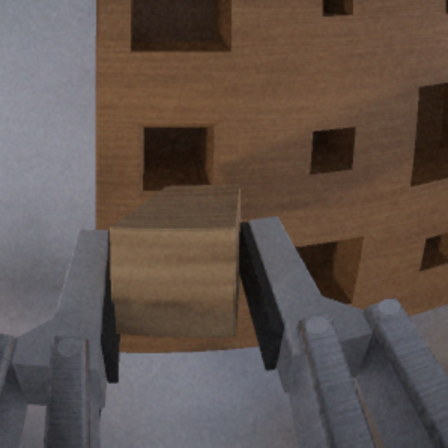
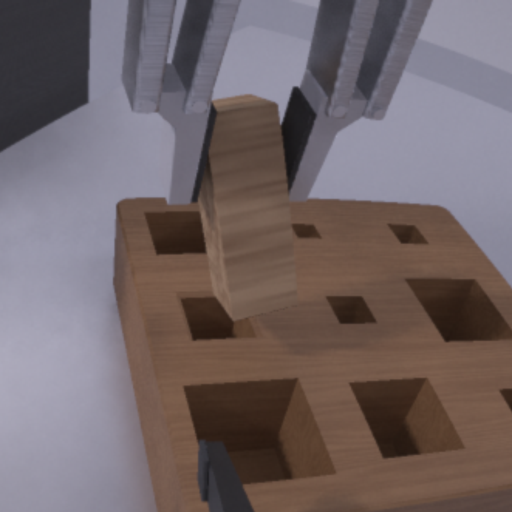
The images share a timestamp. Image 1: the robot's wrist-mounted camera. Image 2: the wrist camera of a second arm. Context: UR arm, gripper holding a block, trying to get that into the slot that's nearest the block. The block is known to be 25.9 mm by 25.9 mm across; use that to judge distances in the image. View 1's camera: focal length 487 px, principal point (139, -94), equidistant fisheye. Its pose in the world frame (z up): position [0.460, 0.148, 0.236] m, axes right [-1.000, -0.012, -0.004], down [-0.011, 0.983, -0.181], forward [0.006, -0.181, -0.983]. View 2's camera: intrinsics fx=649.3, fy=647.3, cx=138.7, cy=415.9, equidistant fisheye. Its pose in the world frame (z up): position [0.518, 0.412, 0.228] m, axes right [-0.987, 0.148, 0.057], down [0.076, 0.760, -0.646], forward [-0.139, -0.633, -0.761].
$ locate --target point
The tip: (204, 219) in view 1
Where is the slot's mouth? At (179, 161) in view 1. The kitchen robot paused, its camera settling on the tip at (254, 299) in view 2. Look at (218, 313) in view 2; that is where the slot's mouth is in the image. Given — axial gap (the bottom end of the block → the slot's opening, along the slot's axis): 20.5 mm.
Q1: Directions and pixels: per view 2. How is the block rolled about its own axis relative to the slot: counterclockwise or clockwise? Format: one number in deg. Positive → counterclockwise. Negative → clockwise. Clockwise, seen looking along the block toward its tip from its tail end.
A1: 3

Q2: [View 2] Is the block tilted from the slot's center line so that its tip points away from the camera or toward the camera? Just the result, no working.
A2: Toward

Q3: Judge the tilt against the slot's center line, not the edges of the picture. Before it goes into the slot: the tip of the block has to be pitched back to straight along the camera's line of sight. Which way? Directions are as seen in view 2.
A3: Away from the lens

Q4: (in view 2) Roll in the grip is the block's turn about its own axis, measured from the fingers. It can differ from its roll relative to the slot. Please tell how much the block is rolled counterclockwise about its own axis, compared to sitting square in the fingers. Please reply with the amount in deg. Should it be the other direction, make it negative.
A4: -2

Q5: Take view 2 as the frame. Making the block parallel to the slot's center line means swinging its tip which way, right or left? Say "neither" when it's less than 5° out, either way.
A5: Left

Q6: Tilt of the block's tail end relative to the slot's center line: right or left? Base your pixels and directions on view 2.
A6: Left

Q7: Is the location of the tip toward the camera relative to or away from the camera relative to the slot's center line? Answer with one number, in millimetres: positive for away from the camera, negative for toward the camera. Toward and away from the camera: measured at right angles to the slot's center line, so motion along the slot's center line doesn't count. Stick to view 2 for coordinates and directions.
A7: -11.9

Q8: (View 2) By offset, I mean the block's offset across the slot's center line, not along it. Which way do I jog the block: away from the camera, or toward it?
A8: away

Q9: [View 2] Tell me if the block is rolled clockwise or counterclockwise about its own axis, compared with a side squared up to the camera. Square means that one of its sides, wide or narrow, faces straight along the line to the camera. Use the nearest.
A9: Counterclockwise

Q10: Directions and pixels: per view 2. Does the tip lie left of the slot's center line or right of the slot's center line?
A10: Right

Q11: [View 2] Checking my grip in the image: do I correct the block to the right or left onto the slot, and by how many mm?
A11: Left, 13.2 mm
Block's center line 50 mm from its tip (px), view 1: (187, 254)
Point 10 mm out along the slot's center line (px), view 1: (181, 170)
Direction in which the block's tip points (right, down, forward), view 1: [0.21, 0.43, 0.88]
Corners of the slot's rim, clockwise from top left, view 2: (180, 294), (240, 292), (257, 333), (193, 337)
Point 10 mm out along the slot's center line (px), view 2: (221, 295)
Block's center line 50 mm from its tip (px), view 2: (238, 176)
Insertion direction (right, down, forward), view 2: [-0.06, 0.65, 0.76]
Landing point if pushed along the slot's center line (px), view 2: (245, 338)
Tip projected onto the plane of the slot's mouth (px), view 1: (197, 197)
